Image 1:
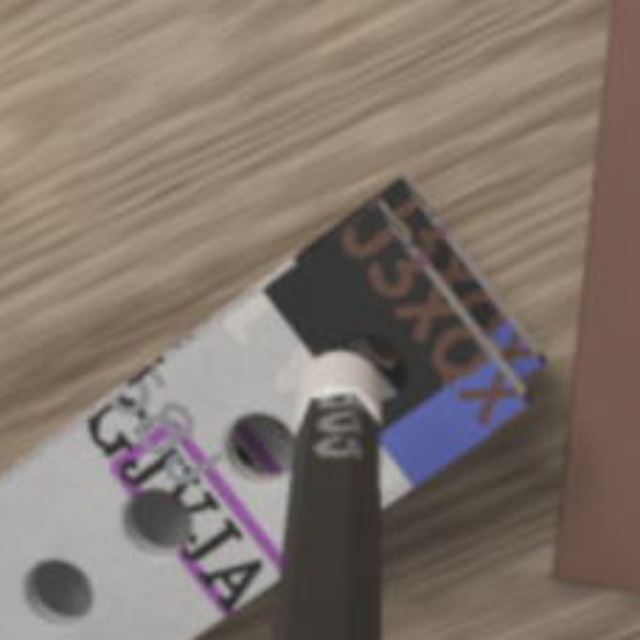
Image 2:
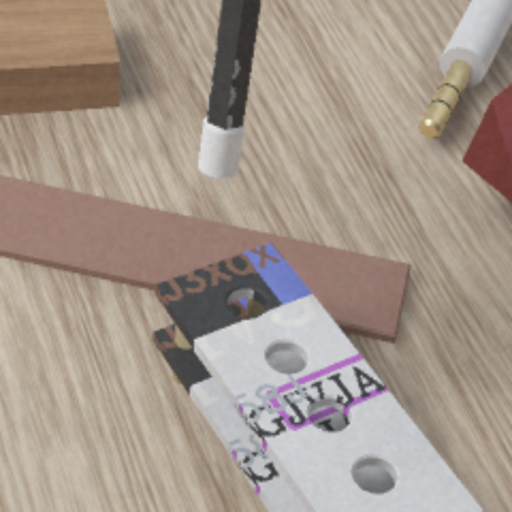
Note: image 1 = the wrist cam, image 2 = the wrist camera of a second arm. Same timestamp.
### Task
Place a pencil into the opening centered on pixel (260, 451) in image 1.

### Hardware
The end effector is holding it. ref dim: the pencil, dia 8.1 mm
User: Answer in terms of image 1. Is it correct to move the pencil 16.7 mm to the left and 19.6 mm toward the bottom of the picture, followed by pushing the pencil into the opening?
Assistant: No. Tilt the pencil's tail end 11° to the left, pivoting on its leading end. Then make that move, and slide it straight in.
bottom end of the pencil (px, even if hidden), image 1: (340, 387)
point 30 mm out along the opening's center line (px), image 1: (189, 549)
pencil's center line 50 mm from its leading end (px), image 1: (327, 615)
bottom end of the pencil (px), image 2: (217, 171)
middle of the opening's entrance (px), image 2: (287, 356)
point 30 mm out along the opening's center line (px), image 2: (303, 257)
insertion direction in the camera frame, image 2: [-0.09, 0.64, 0.76]
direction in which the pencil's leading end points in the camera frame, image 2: [-0.14, 0.77, 0.62]
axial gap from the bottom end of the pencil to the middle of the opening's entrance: 32.9 mm
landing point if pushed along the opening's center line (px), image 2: (207, 283)
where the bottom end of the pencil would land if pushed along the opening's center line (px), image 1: (399, 299)
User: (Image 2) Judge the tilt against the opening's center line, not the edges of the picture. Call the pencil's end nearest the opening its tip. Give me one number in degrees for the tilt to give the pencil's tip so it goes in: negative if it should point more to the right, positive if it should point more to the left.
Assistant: -2°
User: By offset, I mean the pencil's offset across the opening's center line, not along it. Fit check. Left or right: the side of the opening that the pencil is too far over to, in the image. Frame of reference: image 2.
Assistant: Left
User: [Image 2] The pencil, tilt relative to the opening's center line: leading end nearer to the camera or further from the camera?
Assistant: nearer
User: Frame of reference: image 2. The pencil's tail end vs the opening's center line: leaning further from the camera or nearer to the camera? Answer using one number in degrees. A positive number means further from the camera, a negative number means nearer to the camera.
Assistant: 11
